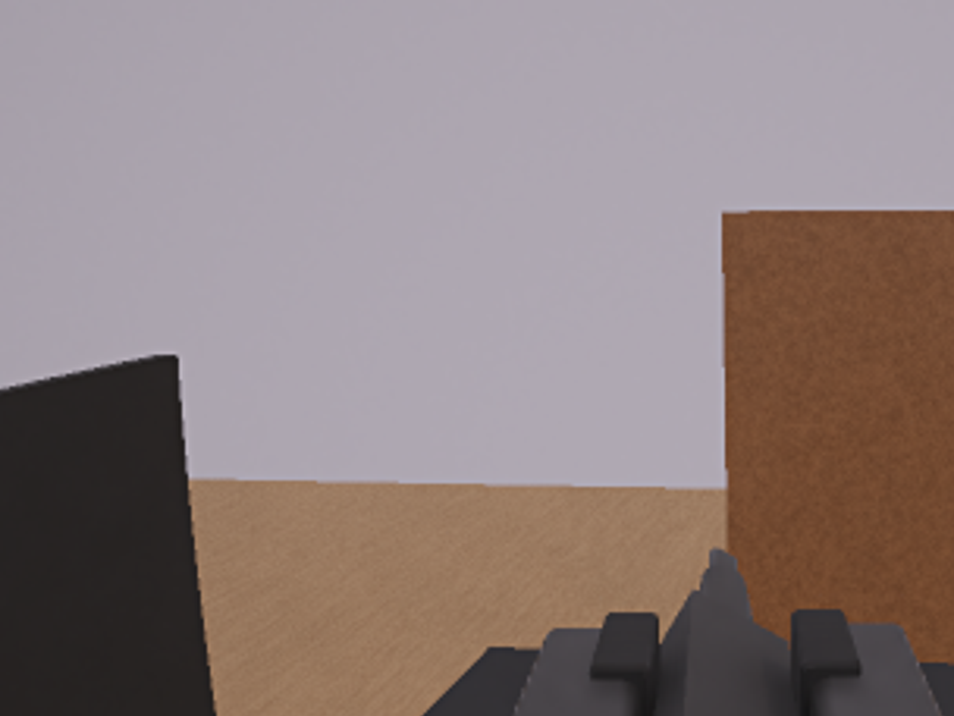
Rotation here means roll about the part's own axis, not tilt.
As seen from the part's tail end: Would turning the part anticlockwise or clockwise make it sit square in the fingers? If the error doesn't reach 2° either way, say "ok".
Anticlockwise
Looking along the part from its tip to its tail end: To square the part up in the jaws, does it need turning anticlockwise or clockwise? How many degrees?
31° clockwise
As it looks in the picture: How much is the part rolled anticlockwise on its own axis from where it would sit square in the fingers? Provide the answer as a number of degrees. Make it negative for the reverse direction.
-31
